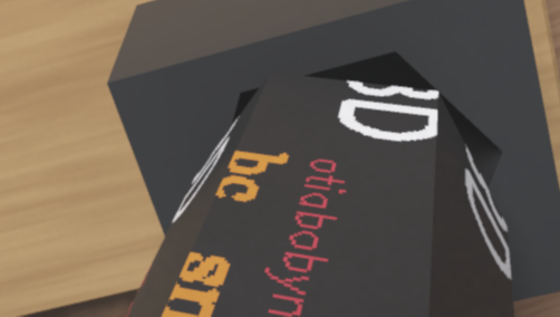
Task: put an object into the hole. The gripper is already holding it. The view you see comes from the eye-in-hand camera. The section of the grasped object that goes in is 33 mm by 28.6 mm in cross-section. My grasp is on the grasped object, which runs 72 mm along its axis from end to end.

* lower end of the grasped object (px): (343, 200)
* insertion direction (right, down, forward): [0.06, -0.35, 0.93]

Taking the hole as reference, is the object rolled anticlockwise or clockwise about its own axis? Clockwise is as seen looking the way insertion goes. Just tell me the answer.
clockwise

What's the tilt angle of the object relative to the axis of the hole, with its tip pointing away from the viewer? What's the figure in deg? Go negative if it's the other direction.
-0.8
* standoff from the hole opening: 3.8 mm
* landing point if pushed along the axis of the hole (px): (339, 182)

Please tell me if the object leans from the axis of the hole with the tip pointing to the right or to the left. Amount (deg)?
13.5° right

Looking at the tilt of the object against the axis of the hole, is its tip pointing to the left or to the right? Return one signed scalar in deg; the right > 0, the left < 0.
13.5

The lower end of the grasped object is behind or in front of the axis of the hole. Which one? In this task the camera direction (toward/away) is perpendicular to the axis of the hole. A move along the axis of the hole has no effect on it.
in front

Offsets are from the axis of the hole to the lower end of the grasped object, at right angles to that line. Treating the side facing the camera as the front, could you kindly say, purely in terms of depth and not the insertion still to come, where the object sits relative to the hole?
In front of it
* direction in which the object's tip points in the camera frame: [0.28, -0.41, 0.87]
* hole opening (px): (350, 188)
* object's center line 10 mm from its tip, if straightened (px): (355, 255)
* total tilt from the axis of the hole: 13.5°
